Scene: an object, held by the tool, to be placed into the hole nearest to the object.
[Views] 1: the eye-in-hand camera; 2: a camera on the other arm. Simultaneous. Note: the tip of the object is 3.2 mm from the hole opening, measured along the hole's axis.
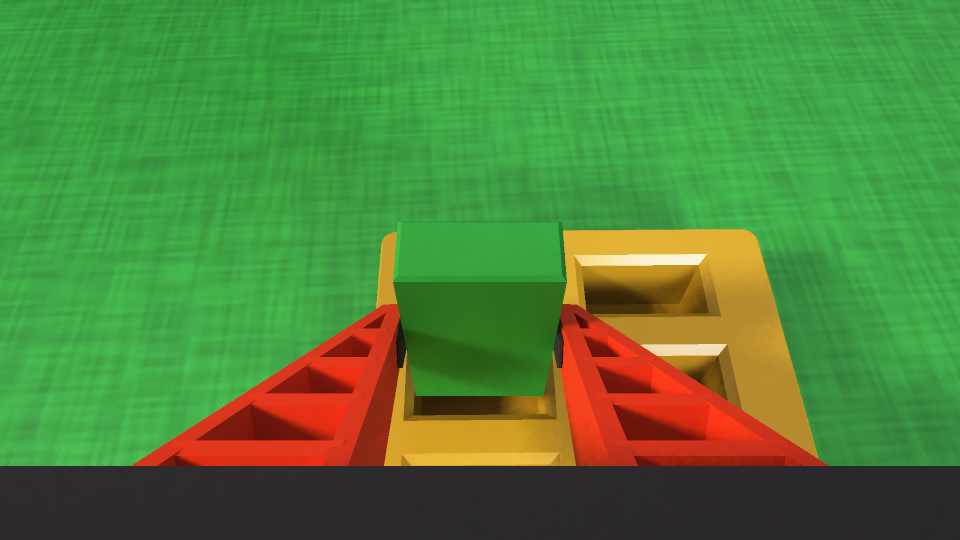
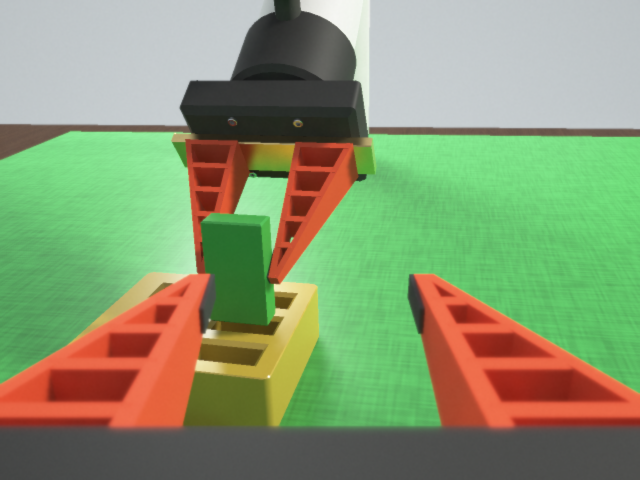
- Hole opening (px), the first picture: (479, 382)
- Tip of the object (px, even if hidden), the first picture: (480, 372)
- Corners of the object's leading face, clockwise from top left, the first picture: (422, 351), (537, 351), (539, 394), (420, 394)
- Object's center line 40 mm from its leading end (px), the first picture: (480, 279)
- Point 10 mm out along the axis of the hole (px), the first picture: (479, 363)
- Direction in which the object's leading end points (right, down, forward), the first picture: [0.00, 0.54, 0.84]
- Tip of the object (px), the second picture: (243, 317)
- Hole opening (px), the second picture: (244, 322)
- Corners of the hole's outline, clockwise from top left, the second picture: (220, 313), (279, 318), (270, 333), (209, 327)
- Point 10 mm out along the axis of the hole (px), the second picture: (243, 304)
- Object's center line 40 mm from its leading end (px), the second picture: (236, 239)
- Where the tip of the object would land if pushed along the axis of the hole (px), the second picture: (243, 323)
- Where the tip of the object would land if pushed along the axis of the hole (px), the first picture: (480, 377)
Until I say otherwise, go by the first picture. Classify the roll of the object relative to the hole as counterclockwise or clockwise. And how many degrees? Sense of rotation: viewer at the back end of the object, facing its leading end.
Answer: Clockwise, 1°
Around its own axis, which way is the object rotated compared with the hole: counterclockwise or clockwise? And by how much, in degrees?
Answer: Clockwise, 1°
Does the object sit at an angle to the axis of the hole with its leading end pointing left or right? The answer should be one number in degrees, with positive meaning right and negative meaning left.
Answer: 0
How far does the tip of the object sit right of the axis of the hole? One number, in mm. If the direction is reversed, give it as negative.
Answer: 0.0
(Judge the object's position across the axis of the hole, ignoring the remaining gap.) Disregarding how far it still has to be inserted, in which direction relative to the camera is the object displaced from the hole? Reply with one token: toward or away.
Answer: away
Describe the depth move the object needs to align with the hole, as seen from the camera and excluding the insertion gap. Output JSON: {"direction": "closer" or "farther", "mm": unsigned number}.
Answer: {"direction": "closer", "mm": 1.0}
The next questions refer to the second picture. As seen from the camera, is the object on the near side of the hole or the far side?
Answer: near
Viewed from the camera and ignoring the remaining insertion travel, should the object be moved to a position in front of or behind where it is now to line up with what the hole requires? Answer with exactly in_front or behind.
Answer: behind
